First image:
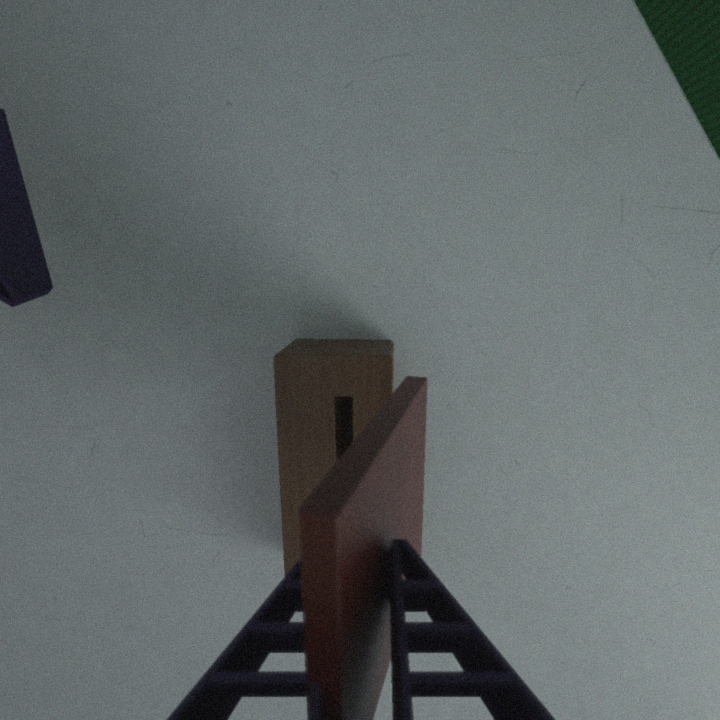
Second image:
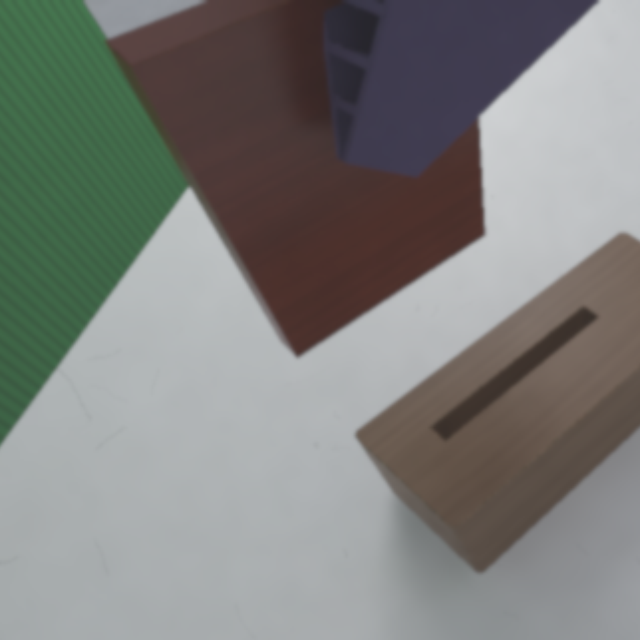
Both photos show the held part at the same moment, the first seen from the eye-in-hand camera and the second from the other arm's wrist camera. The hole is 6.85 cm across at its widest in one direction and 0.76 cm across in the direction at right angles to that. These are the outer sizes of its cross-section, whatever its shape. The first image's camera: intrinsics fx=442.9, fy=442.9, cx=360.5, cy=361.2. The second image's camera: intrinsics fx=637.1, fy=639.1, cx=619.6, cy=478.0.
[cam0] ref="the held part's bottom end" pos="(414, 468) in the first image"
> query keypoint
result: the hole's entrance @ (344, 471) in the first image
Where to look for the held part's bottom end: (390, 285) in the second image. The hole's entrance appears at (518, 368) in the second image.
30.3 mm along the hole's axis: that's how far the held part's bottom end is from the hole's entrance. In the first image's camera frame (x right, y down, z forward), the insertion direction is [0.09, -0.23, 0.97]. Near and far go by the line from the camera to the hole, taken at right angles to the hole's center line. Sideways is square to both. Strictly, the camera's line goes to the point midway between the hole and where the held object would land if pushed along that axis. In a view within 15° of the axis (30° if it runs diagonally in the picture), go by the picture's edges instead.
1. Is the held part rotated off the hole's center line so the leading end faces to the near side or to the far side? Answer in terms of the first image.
near side
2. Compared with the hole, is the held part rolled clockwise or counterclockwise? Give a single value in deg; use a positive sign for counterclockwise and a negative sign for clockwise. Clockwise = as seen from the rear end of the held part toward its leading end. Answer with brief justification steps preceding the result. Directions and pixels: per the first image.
Across its leading end, its midline runs from (405, 467) to (424, 470)
Matched to the hole, that would run from (405, 467) to (424, 470)
So it's rolled about 0°
So: 0
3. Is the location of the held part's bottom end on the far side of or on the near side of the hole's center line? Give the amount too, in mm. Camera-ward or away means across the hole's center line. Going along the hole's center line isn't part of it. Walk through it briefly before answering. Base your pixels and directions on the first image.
The first image: leading end at (414, 468), hole at (344, 471)
The second image: leading end at (390, 285), hole at (518, 368)
Let g be the gap along the axis, d the offset away from the first image's camera, and s the offset to the right in the first image
s ≈ 27.0 mm
In the first image it looks -7.4 mm out along the axis: 0.47 g + 0.87 d - 0.13 s = -7.4
In the second image it looks -30.7 mm across the axis (right is positive): 0.9 d - 0.44 s = -30.7
Solving: g = 30.4 mm, d = -20.9 mm
So: near side, 20.9 mm
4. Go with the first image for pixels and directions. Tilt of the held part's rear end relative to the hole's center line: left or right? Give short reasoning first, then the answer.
Leading end at (414, 468)
50 mm back along its center line: (374, 560)
If it were straight, that would be at (420, 563)
The difference has a component of 45.7 px left
At about 4.09 px/mm, that's 45.7 / 4.09 = 11.2 mm
Its rear end leans asin(11.2 / 50) = 13° that way, so its leading end points right
So: left
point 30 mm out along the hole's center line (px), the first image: (334, 510)
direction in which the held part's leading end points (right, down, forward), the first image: [0.31, -0.23, 0.92]
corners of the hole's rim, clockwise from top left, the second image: (429, 426), (583, 305), (598, 316), (445, 440)
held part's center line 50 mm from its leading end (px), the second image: (350, 140)
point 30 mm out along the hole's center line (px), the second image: (502, 301)
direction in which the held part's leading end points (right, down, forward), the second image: [-0.16, 0.37, 0.92]
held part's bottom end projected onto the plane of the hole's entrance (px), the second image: (420, 355)
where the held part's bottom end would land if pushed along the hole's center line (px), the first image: (412, 435)
